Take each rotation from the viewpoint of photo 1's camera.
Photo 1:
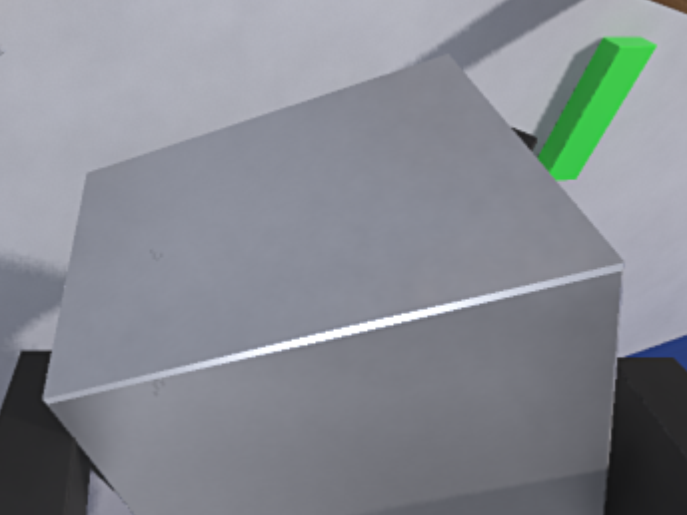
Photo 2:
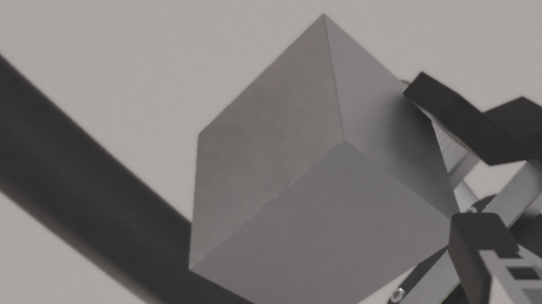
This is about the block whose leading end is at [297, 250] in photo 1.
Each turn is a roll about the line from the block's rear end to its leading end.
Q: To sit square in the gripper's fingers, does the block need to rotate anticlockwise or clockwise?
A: clockwise
